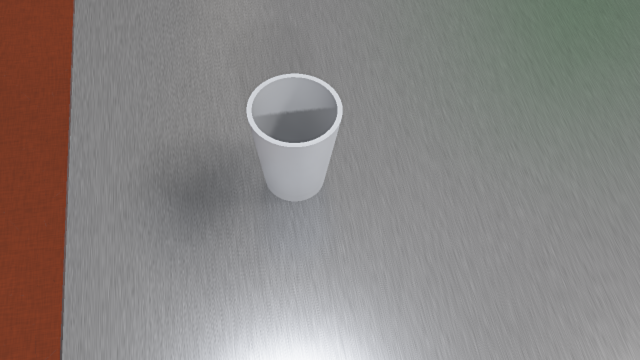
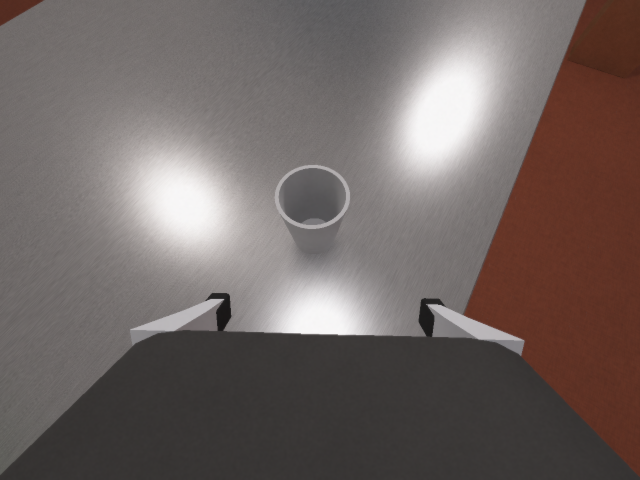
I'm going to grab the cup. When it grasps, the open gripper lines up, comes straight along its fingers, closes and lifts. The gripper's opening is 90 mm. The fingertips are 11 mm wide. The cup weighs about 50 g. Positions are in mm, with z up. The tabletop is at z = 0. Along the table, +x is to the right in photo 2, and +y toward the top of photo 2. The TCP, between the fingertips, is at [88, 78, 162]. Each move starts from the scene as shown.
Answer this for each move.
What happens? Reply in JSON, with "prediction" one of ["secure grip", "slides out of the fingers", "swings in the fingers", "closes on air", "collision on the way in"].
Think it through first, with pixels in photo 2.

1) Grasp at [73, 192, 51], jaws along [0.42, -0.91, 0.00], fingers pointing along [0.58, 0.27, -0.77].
Open fingertips: [289, 180] and [327, 253]
Their height above the table: 51 mm
Way in: clear.
The fingers overlap it by 41 mm from their tips.
Width at the pads: 58 mm
Once gripped, the pads press on it about 10° from head-on.
Weight: about 50 g
Center of mass: [313, 218]
The pads can hold that.
Answer: {"prediction": "secure grip"}

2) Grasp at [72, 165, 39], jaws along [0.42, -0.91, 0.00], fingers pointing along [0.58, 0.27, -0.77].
Open fingertips: [288, 208] and [326, 284]
Their height above the table: 39 mm
Way in: a finger hits the cup at [287, 203].
Answer: {"prediction": "collision on the way in"}

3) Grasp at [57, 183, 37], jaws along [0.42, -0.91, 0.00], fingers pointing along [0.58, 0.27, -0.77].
Open fingertips: [275, 195] and [310, 267]
Their height above the table: 37 mm
Way in: clear.
The fingers overlap it by 14 mm from their tips.
They meet a corner or a slope.
That's too steep for friction to hold.
Answer: {"prediction": "slides out of the fingers"}

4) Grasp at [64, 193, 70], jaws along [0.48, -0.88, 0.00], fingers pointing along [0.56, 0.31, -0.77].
Open fingertips: [275, 169] and [319, 243]
Their height above the table: 70 mm
Way in: clear.
The fingers overlap it by 20 mm from their tips.
Width at the pads: 60 mm
Once gripped, the pads press on it about 20° from head-on.
Weight: about 50 g
Center of mass: [313, 218]
The pads can hold that.
Answer: {"prediction": "secure grip"}

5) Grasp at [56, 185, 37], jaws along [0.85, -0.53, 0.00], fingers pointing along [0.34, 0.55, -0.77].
Open fingertips: [255, 207] and [328, 248]
Their height above the table: 37 mm
Way in: clear.
The fingers overlap it by 22 mm from their tips.
They meet a corner or a slope.
That's too steep for friction to hold.
Answer: {"prediction": "slides out of the fingers"}

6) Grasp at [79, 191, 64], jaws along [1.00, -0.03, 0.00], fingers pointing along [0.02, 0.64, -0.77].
Open fingertips: [264, 208] and [360, 210]
Their height above the table: 64 mm
Way in: clear.
The fingers overlap it by 29 mm from their tips.
Width at the pads: 63 mm
Once gripped, the pads press on it about 10° from head-on.
Weight: about 50 g
Center of mass: [313, 218]
The pads can hold that.
Answer: {"prediction": "secure grip"}
